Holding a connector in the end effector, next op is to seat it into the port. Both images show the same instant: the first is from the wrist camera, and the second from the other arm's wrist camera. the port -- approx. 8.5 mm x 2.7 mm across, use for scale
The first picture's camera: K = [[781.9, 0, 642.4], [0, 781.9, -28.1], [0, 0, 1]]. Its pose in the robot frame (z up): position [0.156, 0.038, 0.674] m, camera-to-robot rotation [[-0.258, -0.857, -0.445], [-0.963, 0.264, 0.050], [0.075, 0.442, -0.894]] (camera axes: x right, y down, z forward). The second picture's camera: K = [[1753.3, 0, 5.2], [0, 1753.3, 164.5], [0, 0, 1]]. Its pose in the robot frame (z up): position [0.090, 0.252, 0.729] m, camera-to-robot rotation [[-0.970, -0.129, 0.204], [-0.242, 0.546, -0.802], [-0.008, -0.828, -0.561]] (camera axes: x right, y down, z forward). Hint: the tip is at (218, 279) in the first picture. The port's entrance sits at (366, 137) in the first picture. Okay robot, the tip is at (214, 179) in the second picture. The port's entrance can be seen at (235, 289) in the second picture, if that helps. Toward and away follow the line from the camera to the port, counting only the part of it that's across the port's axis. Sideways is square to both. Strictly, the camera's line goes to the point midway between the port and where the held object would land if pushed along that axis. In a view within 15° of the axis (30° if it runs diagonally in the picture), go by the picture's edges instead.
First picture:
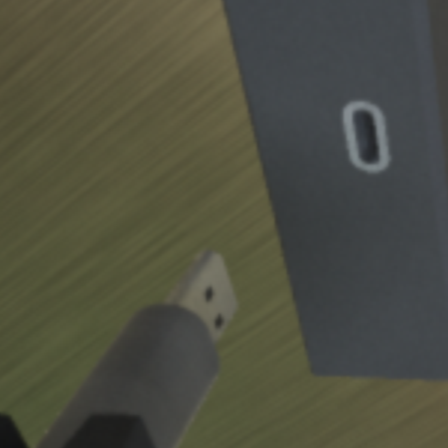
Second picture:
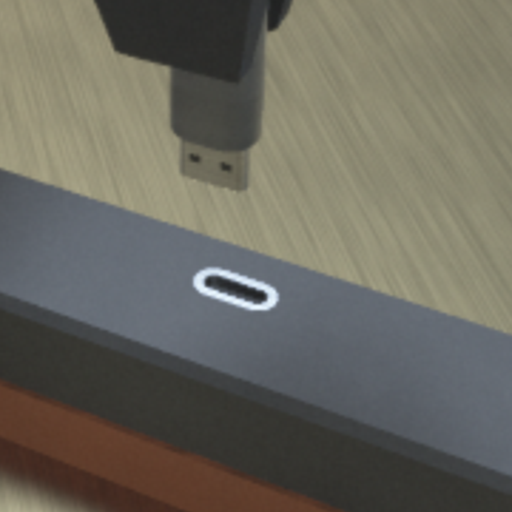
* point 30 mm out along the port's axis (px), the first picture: (250, 350)
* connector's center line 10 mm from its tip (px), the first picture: (159, 372)
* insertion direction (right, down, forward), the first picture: [0.03, -0.44, 0.90]
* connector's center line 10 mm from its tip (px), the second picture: (215, 108)
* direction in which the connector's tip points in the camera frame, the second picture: [0.06, 0.77, 0.63]
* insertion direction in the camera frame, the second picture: [0.06, 0.77, 0.63]
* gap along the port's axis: 22.5 mm
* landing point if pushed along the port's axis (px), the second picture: (211, 322)
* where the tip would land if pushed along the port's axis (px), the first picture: (312, 134)

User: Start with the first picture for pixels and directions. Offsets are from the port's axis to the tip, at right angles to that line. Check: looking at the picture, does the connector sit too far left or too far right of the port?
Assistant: Too far left

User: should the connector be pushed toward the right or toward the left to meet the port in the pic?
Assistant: toward the right

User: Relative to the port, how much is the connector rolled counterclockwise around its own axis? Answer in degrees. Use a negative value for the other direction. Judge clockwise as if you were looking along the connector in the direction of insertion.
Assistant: 2

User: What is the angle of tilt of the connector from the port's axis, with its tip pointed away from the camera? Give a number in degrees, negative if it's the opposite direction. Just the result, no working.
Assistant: 0

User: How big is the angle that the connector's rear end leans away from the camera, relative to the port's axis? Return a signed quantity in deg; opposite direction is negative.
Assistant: 0

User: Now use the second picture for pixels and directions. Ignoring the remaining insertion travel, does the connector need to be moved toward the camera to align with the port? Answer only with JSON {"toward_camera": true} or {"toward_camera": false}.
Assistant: {"toward_camera": false}

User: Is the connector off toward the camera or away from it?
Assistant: toward
